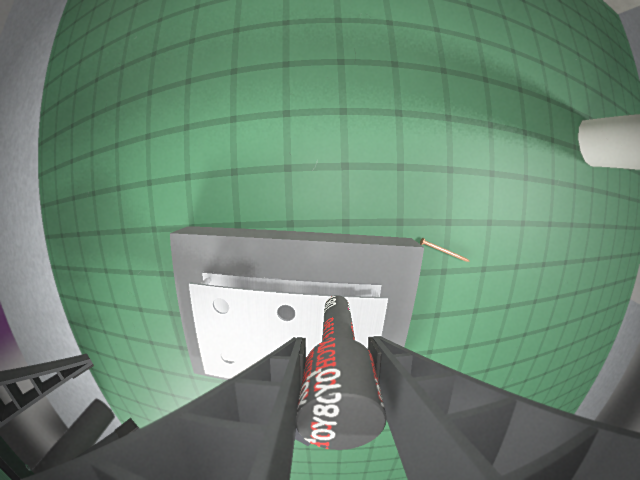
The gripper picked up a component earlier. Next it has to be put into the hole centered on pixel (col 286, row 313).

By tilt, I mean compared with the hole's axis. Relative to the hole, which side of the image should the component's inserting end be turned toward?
Left

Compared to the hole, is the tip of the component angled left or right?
Right.

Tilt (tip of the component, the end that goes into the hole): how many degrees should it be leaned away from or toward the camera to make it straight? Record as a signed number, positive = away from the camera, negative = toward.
-5°

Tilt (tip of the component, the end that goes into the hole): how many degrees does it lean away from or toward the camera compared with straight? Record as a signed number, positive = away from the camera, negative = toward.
5°

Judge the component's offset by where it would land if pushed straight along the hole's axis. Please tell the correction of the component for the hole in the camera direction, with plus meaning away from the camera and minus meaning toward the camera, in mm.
+32 mm

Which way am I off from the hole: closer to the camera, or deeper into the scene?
Closer to the camera.

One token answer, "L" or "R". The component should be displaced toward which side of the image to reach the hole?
L

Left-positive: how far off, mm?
-29 mm

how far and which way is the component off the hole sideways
29 mm right
